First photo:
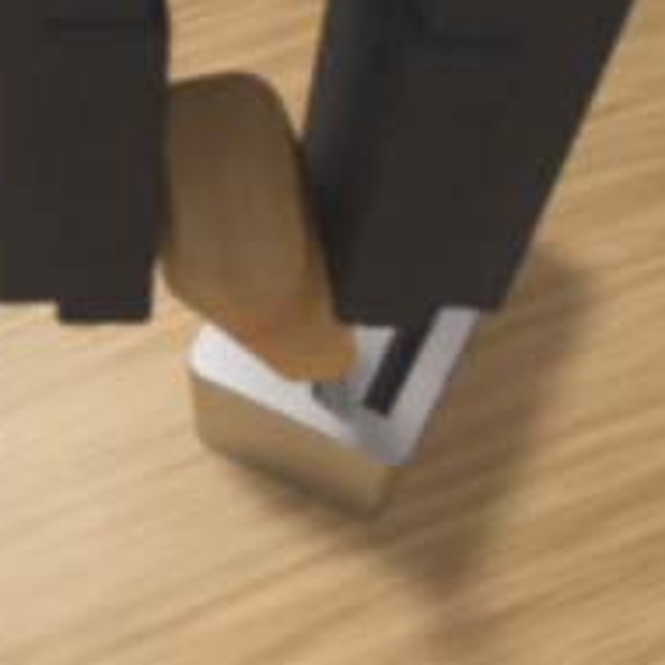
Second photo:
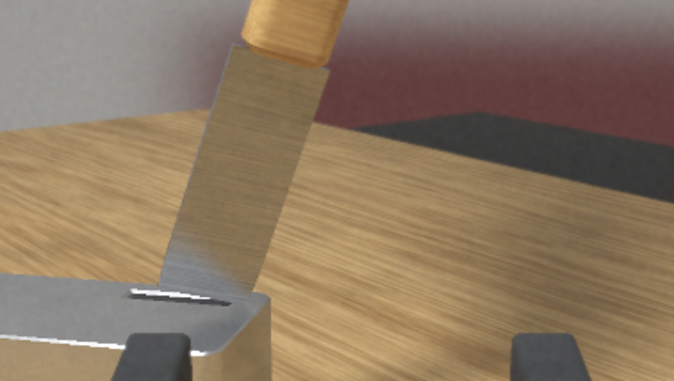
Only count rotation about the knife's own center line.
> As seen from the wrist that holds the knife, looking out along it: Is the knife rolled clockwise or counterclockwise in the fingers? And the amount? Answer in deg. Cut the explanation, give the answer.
5° counterclockwise
